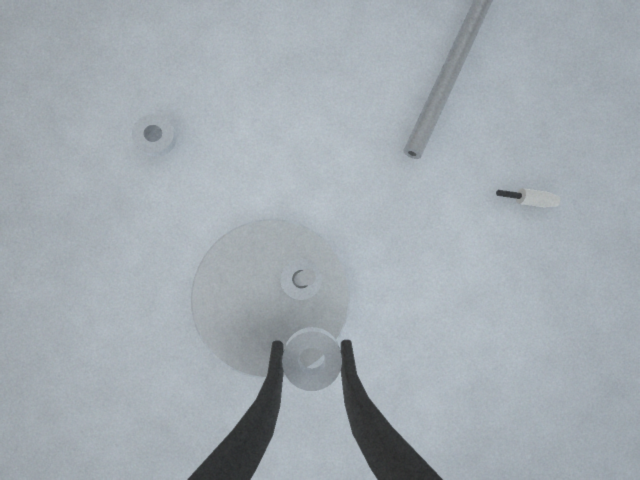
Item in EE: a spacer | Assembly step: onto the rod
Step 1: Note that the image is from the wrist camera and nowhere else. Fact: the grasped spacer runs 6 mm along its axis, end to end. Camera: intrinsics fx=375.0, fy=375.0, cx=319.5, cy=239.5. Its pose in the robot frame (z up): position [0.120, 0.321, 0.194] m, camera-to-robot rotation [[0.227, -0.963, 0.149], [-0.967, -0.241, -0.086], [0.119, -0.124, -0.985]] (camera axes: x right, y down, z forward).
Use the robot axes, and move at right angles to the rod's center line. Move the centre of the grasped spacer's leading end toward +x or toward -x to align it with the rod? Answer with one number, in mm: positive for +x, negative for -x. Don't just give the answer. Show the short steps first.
Move to the right ≈ -0.5 mm, along [0.23, -0.97, 0.00]
Move toward the bottom of the picture ≈ -27.5 mm, along [-0.97, -0.23, 0.00]
x: -0.5 × 0.23 + -27.5 × -0.97 = 26.6 mm
So: 26.6
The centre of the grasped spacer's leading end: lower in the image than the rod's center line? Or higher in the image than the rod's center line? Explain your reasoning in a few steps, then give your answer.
Leading end at (312, 355), rod at (307, 277)
Gap along the axis ≈ 12.0 mm
Pushed straight on, it lands at (308, 349)
Its miss has a component of 72.7 px toward the bottom of the picture
Scale that way ≈ 2.64 px/mm
Offset = 72.7 / 2.64 = 27.5 mm
So: lower
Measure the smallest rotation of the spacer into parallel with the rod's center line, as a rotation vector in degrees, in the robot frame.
[4, 9, 0]
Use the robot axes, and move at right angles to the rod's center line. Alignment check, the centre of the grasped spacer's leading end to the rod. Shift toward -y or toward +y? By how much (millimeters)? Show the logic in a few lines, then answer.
Move to the right ≈ -0.5 mm, along [0.23, -0.97, 0.00]
Move toward the bottom of the picture ≈ -27.5 mm, along [-0.97, -0.23, 0.00]
y: -0.5 × -0.97 + -27.5 × -0.23 = 6.8 mm
So: 6.8 mm +y
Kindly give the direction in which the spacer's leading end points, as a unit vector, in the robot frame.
[0.15, -0.06, -0.99]
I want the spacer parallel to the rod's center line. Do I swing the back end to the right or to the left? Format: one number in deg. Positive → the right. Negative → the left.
5
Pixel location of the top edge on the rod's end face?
(307, 268)
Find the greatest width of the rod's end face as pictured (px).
17
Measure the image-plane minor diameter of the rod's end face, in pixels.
16
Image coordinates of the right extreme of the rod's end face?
(316, 277)
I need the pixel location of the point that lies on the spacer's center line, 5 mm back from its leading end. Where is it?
(312, 360)
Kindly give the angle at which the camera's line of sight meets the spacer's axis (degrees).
18
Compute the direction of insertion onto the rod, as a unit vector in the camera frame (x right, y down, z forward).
[-0.12, 0.12, 0.99]
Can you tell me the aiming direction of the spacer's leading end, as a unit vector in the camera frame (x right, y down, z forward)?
[-0.02, -0.01, 1.00]
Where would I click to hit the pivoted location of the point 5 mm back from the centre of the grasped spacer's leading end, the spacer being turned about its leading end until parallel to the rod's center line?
(313, 358)
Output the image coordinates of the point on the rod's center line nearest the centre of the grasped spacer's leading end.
(310, 276)
